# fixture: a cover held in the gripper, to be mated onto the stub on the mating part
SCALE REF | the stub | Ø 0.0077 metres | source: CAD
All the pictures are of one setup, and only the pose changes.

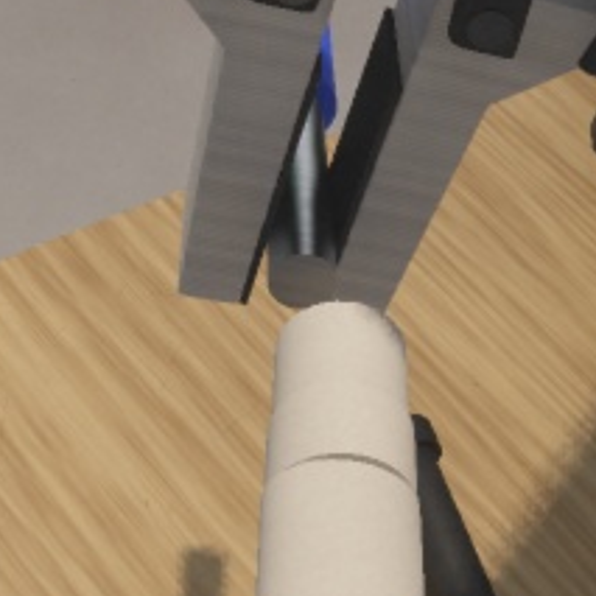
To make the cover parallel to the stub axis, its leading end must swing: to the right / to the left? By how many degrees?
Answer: Left, 3°
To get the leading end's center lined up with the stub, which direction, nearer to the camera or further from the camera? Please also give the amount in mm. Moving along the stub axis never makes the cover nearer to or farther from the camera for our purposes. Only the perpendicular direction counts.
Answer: Further, 0.1 mm

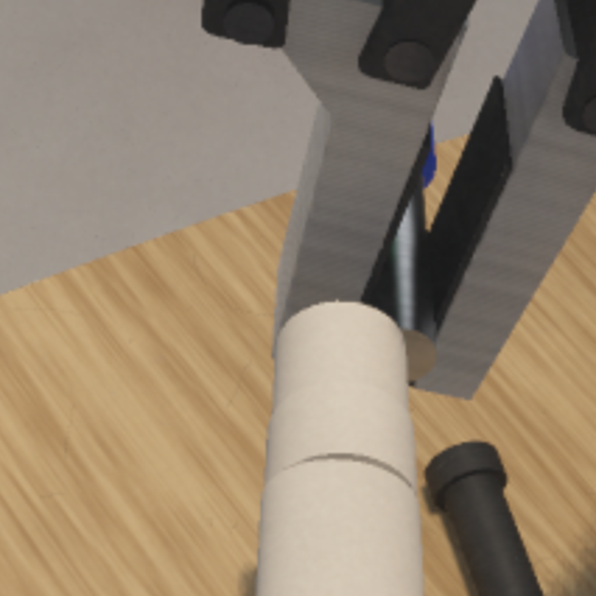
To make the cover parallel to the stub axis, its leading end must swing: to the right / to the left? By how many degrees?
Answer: 0°
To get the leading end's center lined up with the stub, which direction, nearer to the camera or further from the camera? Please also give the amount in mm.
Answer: Further, 4.6 mm
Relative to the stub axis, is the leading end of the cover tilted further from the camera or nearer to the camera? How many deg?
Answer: 0°

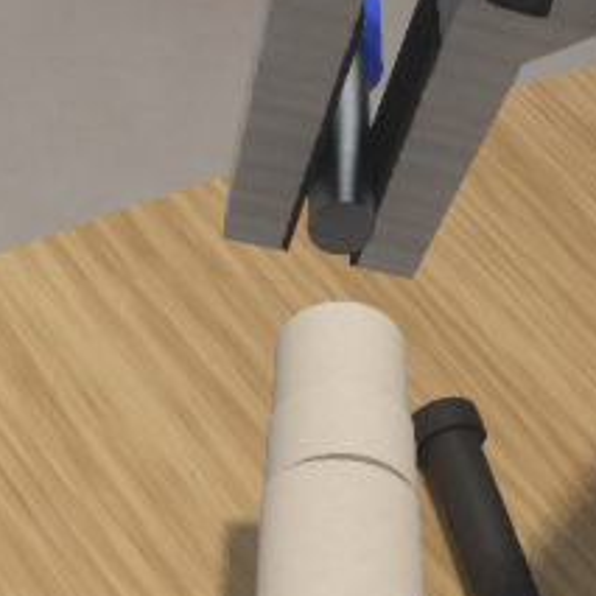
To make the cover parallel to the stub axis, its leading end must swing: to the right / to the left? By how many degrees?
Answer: 0°
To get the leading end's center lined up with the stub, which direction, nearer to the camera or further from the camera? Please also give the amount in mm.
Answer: 0.0 mm
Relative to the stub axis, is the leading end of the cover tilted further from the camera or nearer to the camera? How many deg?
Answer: 0°

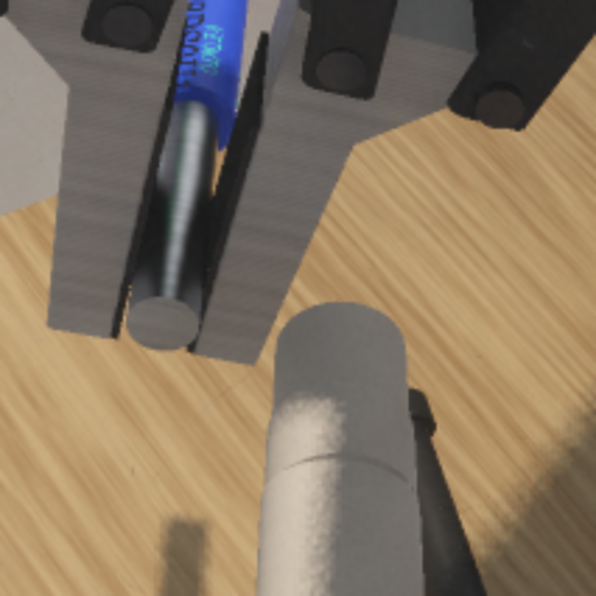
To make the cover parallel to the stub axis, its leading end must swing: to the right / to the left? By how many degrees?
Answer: 0°
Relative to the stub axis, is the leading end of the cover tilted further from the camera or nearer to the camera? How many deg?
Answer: Further, 3°

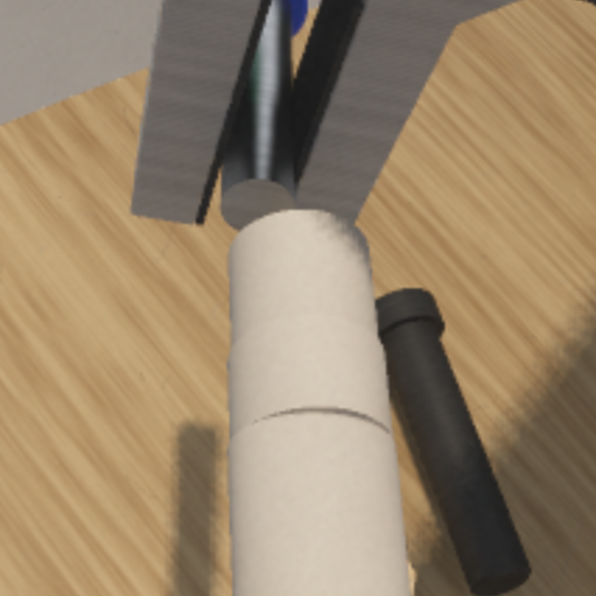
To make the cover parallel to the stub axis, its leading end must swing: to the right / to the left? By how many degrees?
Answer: Right, 2°
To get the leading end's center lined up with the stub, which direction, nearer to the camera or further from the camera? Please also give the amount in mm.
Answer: Further, 4.2 mm
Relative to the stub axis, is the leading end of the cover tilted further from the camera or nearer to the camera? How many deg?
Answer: Nearer, 8°

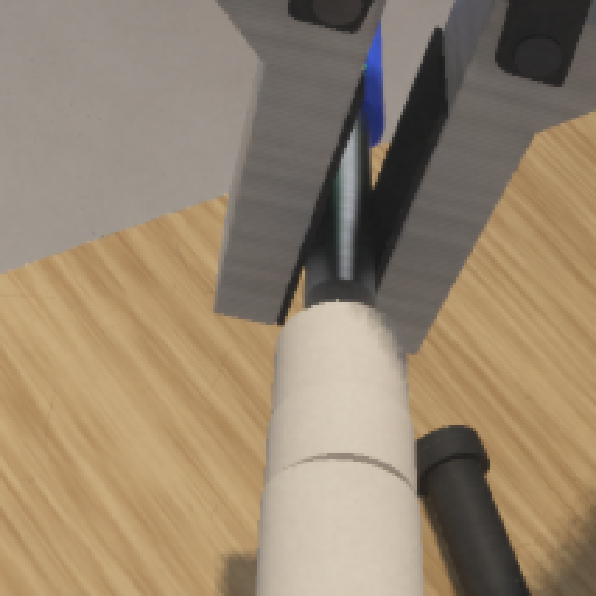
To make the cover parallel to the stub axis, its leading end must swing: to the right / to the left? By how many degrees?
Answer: 0°
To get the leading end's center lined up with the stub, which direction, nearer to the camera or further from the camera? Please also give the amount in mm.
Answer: Nearer, 0.1 mm
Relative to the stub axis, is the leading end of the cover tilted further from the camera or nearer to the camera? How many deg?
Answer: 0°

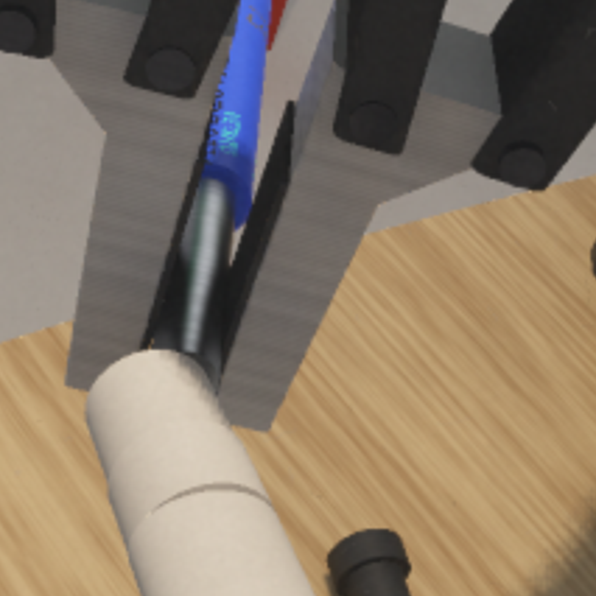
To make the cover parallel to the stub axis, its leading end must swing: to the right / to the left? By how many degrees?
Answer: Right, 19°

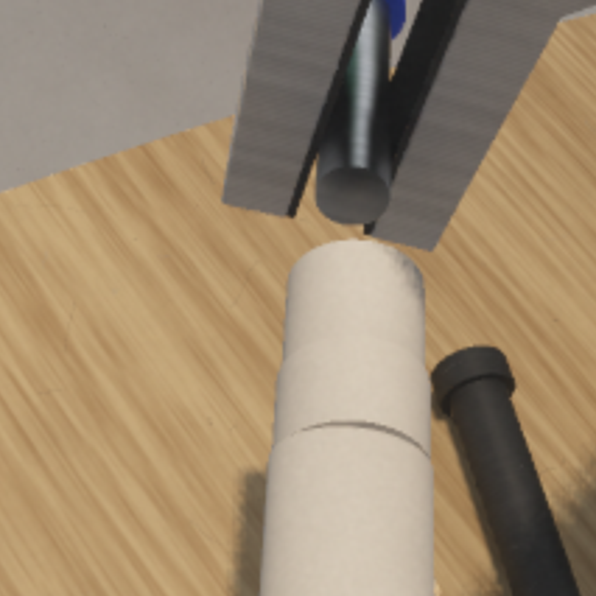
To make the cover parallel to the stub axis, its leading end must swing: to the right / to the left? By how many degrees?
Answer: 0°
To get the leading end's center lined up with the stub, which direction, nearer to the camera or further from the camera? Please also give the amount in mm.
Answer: Nearer, 3.5 mm
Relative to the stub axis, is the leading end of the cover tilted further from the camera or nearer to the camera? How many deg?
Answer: Nearer, 6°
